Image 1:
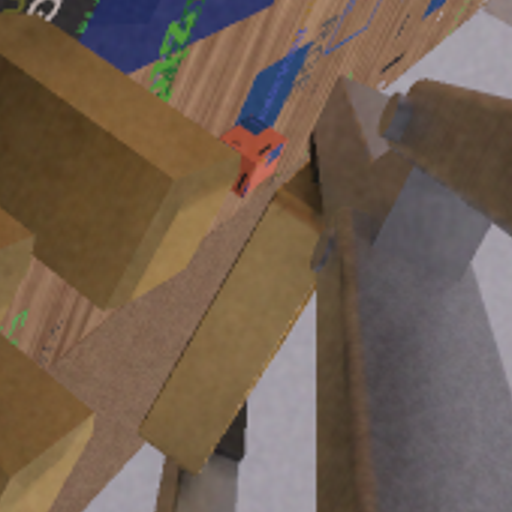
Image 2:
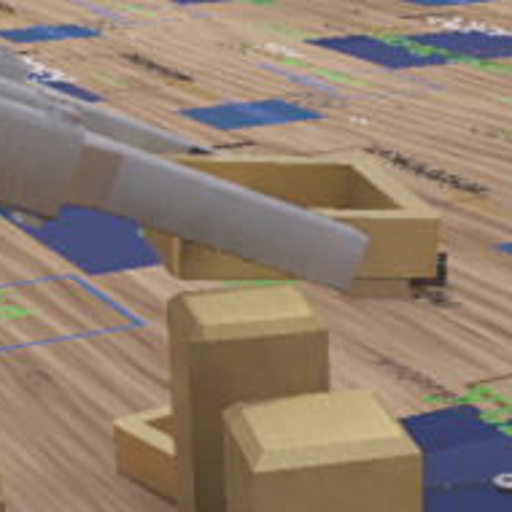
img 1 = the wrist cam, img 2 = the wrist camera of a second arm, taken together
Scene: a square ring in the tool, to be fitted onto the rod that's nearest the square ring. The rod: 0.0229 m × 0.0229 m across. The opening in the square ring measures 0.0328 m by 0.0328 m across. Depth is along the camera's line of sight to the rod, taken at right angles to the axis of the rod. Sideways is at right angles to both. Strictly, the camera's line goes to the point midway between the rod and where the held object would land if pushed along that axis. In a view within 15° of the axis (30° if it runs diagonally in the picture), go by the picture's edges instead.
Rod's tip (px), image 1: x=186, y=235
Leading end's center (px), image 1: x=251, y=263
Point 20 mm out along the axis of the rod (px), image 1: x=293, y=315
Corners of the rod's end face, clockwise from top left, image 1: x=186, y=197, x=239, y=173, x=185, y=268, x=126, y=304
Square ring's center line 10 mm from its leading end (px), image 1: x=306, y=300
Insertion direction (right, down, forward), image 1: [-0.81, -0.52, 0.29]
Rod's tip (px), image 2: x=245, y=303
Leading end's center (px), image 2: x=276, y=243
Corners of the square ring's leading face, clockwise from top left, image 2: x=126, y=210, x=363, y=213, x=439, y=279, x=171, y=280
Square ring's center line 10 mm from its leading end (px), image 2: x=280, y=184
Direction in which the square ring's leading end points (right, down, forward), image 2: [-0.09, 0.96, 0.27]
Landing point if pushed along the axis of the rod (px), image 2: x=278, y=300
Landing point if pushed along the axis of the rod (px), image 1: x=202, y=226
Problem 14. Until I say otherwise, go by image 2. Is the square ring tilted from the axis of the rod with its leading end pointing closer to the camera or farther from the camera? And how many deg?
0.8° closer
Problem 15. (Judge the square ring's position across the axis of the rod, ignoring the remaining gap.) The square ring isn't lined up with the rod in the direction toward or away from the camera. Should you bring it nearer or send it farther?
Nearer
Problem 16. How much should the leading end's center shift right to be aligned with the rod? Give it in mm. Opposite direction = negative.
-5.4
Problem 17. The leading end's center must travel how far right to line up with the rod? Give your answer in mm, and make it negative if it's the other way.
-5.4
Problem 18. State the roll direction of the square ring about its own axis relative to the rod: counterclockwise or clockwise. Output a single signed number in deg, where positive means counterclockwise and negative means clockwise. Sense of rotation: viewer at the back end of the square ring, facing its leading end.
2.0
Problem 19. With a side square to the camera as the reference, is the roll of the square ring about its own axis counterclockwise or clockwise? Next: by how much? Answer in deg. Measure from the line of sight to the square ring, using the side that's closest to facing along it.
14.6° counterclockwise
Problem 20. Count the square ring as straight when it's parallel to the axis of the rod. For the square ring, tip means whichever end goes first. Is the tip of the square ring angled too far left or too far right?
Too far left
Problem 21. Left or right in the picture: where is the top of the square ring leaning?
Right
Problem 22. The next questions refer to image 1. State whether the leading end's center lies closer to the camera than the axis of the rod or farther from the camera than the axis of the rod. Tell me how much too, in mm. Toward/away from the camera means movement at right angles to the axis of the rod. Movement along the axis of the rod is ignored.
4.9 mm farther
